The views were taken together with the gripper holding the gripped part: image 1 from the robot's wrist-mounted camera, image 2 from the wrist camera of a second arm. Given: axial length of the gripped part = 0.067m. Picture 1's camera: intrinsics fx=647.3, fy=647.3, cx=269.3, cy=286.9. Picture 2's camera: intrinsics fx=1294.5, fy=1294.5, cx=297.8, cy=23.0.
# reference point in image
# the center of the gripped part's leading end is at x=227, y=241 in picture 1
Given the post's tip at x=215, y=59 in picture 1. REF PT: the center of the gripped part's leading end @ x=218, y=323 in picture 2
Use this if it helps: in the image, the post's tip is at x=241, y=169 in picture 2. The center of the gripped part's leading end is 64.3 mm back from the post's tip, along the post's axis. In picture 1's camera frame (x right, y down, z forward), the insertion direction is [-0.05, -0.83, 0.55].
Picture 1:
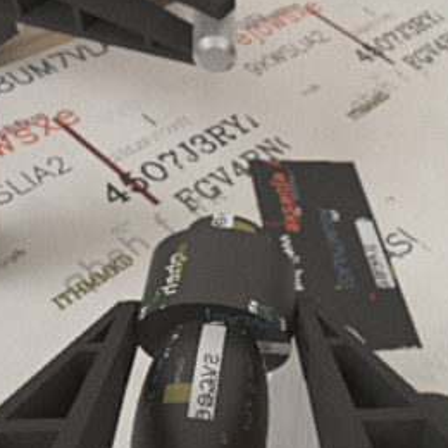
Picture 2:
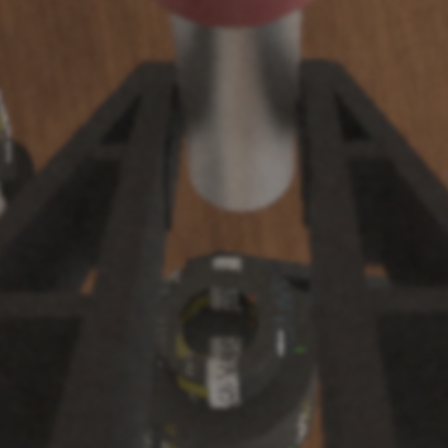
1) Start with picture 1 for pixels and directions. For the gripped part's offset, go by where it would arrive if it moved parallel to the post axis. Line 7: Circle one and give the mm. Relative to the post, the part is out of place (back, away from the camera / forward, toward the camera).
Back, away from the camera, 4.9 mm
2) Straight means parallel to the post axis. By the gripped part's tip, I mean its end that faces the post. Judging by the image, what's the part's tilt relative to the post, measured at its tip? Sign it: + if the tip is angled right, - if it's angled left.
7°
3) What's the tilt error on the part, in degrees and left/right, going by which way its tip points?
7° right
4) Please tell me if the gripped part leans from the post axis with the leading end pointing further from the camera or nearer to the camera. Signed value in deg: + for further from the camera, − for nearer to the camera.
1
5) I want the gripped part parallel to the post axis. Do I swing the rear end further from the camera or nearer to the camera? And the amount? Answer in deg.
further, 1°
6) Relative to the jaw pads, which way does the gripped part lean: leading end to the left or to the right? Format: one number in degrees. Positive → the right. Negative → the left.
7
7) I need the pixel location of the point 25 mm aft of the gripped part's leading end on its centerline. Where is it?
x=215, y=327
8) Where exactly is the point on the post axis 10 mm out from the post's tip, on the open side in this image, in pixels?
x=215, y=82
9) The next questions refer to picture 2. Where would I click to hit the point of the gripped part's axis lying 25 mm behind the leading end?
x=225, y=385
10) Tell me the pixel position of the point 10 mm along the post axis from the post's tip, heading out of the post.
x=242, y=202
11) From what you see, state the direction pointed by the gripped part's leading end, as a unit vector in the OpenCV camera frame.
[0.00, -0.64, -0.77]
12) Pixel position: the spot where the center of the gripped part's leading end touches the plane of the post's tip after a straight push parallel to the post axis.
x=202, y=149
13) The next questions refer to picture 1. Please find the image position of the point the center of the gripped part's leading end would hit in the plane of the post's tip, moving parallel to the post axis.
x=224, y=73
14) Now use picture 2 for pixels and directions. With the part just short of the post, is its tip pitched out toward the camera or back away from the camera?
Back away from the camera
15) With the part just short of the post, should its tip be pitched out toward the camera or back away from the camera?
Out toward the camera
